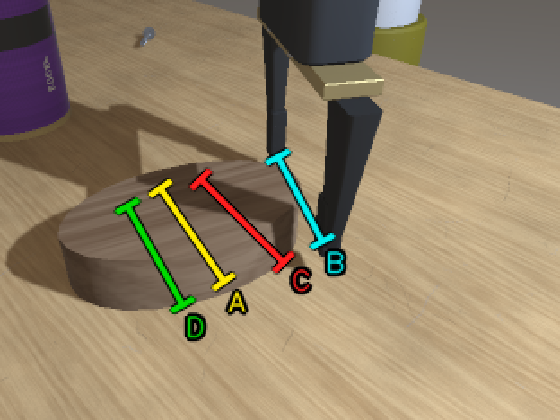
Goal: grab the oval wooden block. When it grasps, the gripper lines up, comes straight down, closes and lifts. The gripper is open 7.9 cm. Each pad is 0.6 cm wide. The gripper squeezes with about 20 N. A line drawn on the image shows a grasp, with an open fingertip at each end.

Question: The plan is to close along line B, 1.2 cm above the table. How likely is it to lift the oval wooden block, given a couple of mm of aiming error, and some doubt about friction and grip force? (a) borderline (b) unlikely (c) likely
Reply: b
